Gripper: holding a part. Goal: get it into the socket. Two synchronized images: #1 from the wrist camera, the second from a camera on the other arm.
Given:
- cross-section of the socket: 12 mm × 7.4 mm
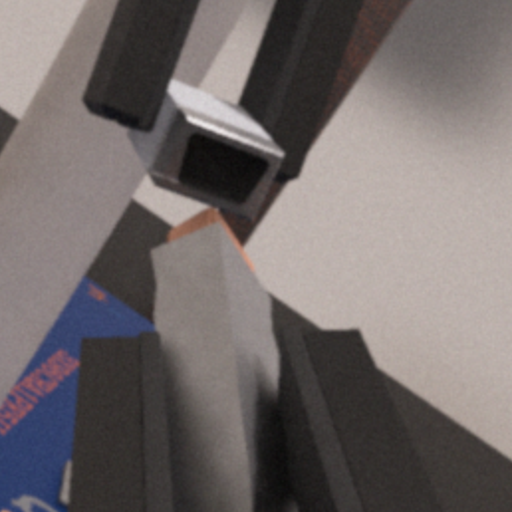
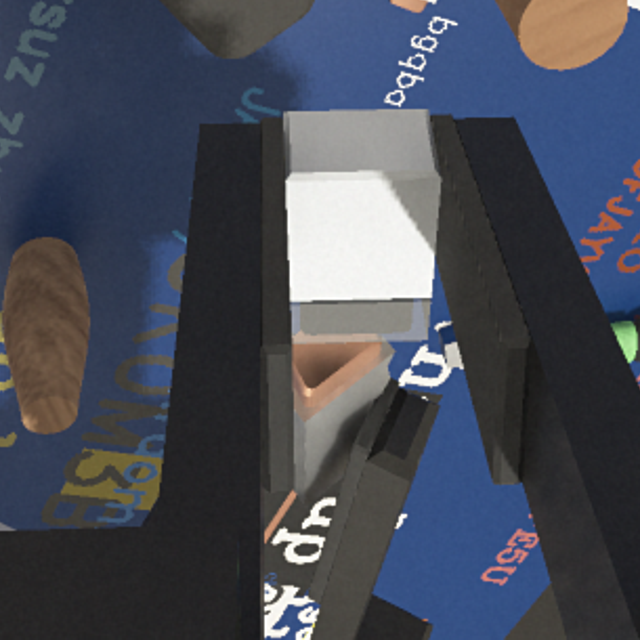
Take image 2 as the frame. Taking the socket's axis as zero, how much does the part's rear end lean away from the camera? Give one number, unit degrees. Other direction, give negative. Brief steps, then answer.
Tip at (328, 343)
50 mm back along its center line: (323, 452)
If it were straight, that would be at (324, 575)
The difference has a component of 110.2 px farther from the camera
At about 6.16 px/mm, that's 110.2 / 6.16 = 17.9 mm
Its rear end leans asin(17.9 / 50) = 21° that way, so its tip points closer to the camera
Answer: 21

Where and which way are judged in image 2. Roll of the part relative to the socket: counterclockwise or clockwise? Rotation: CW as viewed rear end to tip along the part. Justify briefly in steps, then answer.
Across its tip, its midline runs from (294, 369) to (362, 317)
Matched to the socket, that would run from (285, 344) to (372, 341)
So it's rolled about 36° clockwise
Answer: clockwise

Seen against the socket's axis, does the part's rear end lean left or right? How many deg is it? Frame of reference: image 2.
left, 1°

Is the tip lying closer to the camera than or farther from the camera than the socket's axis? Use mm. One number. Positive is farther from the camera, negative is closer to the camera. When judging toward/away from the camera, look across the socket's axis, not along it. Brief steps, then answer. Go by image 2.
Image 2: tip at (328, 343), socket at (354, 307)
Image 1: tip at (208, 243), socket at (220, 170)
Let g be the gap along the axis, d the offset away from image 2's camera, and s the offset to the right in image 2
s ≈ -2.8 mm
In image 2 it looks 4.3 mm out along the axis: 0.66 g - 0.75 d - 0.01 s = 4.3
In image 1 it looks 6.3 mm out along the axis: 0.4 g + 0.54 d + 0.74 s = 6.3
Solving: g = 13.1 mm, d = 5.8 mm
Answer: 5.8
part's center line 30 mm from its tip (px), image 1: (229, 443)
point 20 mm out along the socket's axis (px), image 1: (261, 227)
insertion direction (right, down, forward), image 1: [-0.17, -0.33, 0.93]
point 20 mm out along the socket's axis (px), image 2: (350, 422)
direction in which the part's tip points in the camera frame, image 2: [0.00, -0.57, -0.82]
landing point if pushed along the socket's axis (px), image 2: (330, 266)
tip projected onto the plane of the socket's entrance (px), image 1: (186, 205)

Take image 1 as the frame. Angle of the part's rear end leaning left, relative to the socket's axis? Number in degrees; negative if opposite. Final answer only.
8

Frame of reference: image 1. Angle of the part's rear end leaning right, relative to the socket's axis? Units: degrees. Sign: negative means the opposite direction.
-8
